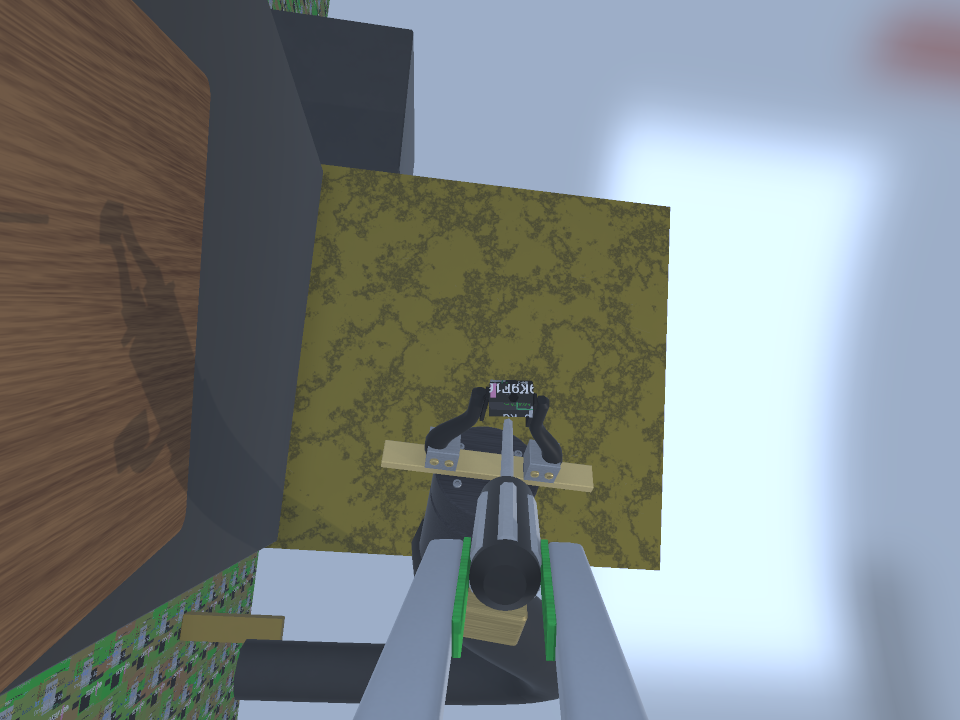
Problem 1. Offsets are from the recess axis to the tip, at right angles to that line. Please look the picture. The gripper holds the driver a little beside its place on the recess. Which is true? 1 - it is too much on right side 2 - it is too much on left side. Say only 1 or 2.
2
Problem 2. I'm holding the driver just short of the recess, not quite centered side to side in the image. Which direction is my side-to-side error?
Leftward.
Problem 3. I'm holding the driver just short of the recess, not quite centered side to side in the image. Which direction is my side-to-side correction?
Rightward.
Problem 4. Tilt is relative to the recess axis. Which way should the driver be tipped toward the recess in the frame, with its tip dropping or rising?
dropping
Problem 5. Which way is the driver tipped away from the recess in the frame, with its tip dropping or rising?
rising
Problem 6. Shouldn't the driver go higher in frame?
Yes
